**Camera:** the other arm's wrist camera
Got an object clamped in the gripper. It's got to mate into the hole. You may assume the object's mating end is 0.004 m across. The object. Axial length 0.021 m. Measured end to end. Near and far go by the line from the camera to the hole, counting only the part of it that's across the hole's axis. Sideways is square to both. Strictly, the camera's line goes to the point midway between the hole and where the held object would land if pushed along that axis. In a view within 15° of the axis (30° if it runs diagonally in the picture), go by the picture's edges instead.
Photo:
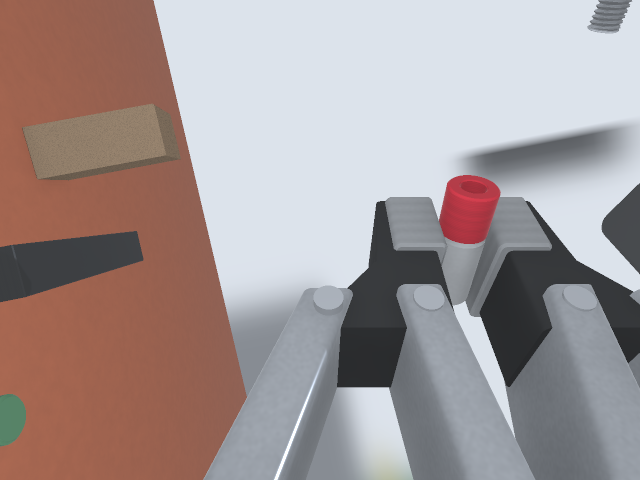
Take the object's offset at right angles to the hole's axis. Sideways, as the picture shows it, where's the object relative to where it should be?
Too far right

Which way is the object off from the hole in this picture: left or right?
right

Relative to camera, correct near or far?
Near
